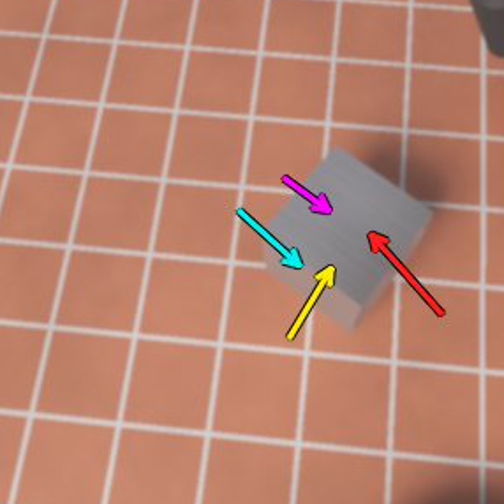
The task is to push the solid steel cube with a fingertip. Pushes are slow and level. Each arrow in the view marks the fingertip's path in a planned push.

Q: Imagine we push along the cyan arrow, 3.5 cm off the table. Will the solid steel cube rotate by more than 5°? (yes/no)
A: yes
